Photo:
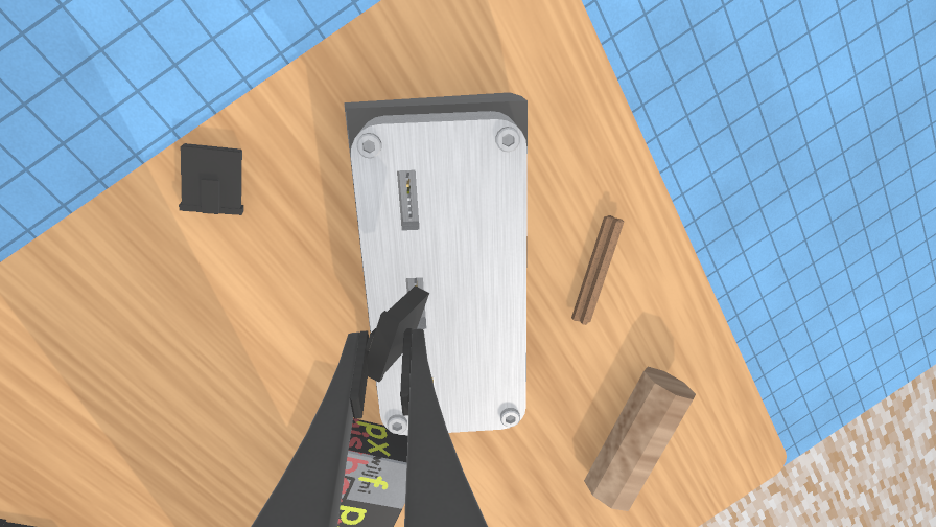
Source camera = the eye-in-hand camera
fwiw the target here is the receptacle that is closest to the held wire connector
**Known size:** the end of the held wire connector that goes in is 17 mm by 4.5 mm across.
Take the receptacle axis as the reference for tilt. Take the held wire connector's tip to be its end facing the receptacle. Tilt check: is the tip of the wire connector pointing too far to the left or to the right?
right
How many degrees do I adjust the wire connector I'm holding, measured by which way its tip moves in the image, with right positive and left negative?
-22°
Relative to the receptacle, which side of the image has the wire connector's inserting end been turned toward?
Right
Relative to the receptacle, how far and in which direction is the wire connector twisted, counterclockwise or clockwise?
It's twisted 22° clockwise.
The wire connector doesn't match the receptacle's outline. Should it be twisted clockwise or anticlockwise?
anticlockwise
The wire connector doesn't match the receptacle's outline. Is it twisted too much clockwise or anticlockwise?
clockwise
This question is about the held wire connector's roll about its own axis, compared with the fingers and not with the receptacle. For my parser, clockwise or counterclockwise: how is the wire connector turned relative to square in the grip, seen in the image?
clockwise
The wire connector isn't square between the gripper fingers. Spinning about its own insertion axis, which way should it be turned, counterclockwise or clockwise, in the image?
counterclockwise
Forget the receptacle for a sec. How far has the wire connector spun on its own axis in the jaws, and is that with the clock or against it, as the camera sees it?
22 degrees with the clock
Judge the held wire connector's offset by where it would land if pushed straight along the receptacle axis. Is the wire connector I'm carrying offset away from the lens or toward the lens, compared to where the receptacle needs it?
It's offset toward the lens.
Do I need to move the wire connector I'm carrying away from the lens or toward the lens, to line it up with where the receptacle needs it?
I need to move it away from the lens.
